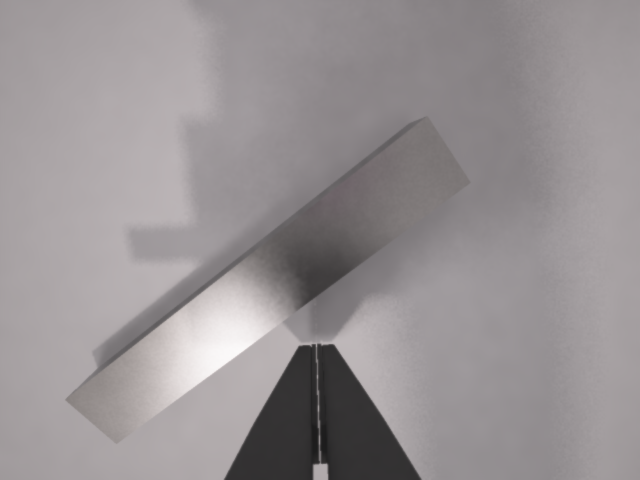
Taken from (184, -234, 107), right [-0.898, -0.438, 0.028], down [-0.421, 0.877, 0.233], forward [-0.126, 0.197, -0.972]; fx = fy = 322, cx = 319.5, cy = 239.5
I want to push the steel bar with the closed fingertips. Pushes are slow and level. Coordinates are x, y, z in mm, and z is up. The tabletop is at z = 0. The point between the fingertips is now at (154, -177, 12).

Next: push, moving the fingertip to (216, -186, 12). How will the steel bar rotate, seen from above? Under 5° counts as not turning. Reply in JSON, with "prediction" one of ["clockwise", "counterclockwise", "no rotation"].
{"prediction": "clockwise"}

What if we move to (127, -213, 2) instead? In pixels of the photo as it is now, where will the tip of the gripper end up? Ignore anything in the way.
(429, 291)
